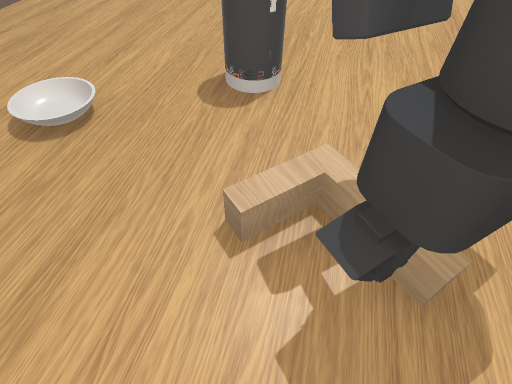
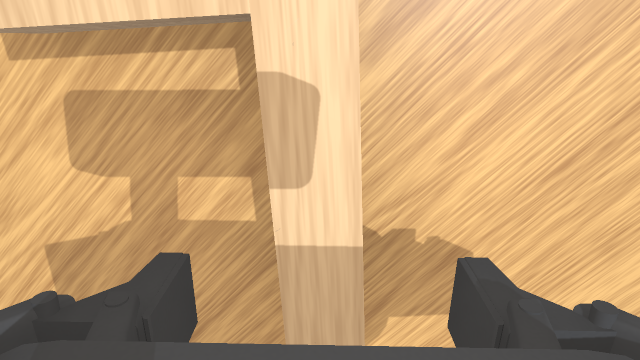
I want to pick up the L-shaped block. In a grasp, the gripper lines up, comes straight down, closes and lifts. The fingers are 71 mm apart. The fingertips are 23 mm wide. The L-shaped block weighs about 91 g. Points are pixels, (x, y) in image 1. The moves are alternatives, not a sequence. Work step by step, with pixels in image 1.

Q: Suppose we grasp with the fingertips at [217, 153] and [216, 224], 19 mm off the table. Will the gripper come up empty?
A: Way in: clear.
The fingers overlap it by 15 mm from their tips.
They only catch its edge, so the first finger pushes it aside.
Answer: Yes

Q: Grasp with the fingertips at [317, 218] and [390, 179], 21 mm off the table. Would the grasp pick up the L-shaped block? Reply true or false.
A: Way in: clear.
The fingers overlap it by 13 mm from their tips.
Width at the pads: 23 mm
Once gripped, the pads press on it head-on.
Weight: about 91 g
Center of mass: [333, 208], 17 mm horizontally from the middle of where it's gripped
The pads can hold that.
Answer: true

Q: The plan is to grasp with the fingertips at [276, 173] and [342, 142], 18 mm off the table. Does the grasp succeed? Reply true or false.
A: Way in: a finger hits the L-shaped block at [282, 163].
Answer: false

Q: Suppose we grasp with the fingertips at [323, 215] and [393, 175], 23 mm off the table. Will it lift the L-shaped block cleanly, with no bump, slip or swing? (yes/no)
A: Way in: clear.
The fingers overlap it by 10 mm from their tips.
Width at the pads: 23 mm
Once gripped, the pads press on it head-on.
Weight: about 91 g
Center of mass: [333, 208], 18 mm horizontally from the middle of where it's gripped
The pads can hold that.
Answer: yes

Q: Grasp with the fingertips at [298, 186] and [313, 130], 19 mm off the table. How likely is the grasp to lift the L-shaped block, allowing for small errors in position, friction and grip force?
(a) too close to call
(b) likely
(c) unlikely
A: Way in: a finger hits the L-shaped block at [316, 175].
Answer: c
